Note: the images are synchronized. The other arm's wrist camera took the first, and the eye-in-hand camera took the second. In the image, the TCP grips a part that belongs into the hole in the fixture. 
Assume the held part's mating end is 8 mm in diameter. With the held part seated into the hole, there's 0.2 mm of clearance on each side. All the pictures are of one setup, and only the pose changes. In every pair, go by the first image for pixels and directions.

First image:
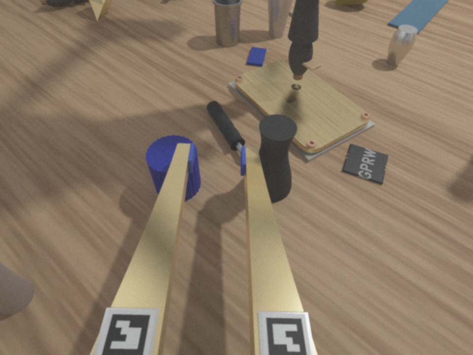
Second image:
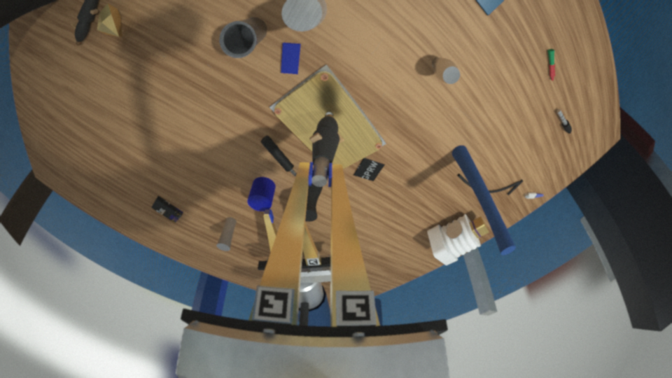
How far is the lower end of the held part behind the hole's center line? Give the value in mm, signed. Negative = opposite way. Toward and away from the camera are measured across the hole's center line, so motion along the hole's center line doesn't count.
2.3

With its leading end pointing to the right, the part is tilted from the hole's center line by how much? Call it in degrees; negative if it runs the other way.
4

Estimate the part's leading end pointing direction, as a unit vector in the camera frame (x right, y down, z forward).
[0.05, 0.61, 0.79]

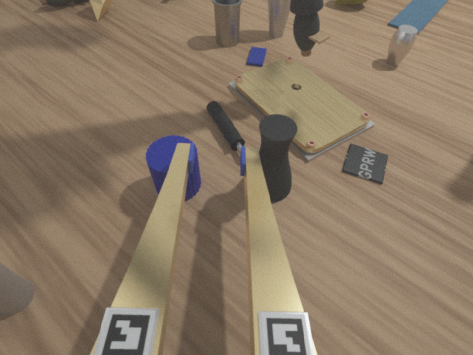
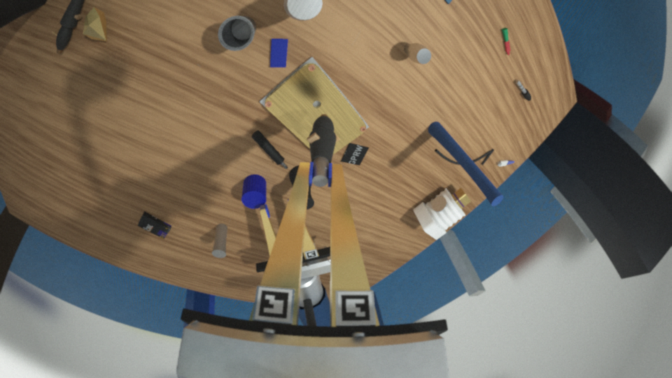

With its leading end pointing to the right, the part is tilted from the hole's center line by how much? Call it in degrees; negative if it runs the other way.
10

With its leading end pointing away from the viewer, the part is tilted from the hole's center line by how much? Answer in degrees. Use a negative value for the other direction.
4

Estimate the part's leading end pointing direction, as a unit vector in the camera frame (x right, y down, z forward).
[0.18, 0.58, 0.80]

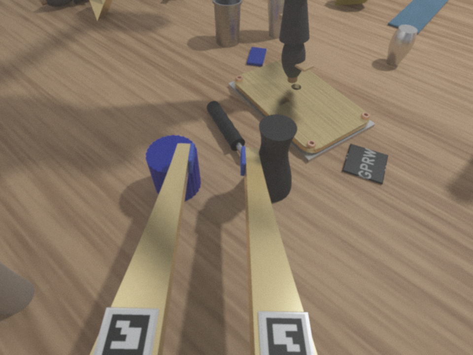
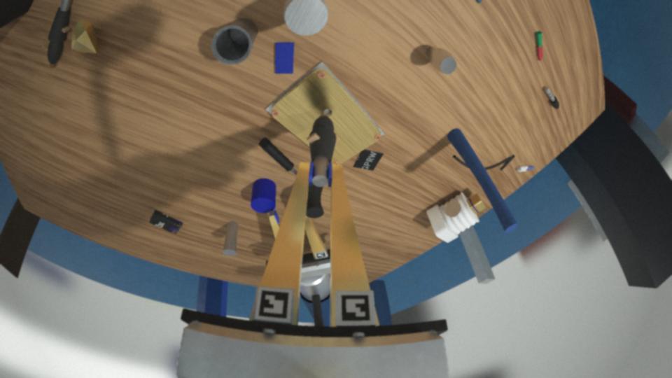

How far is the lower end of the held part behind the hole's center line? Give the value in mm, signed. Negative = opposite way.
-1.5

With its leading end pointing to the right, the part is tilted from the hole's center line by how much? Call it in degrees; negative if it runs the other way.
7

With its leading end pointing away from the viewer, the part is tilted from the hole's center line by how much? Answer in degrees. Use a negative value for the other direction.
-3

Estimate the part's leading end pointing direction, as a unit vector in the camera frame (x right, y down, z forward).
[0.10, 0.67, 0.74]
